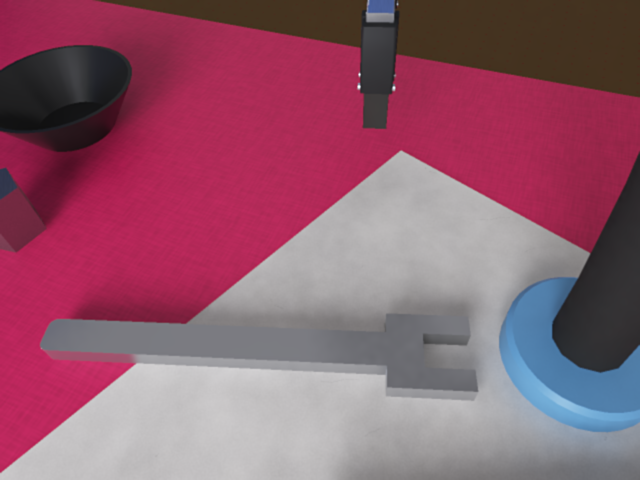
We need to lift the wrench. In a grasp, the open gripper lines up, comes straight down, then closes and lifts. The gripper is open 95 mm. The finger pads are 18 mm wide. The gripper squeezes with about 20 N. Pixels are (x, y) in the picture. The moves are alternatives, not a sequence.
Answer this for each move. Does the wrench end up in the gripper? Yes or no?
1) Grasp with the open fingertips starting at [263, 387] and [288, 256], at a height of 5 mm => Yes
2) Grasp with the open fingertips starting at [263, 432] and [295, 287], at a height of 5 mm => Yes
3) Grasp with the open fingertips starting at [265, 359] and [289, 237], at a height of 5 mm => No
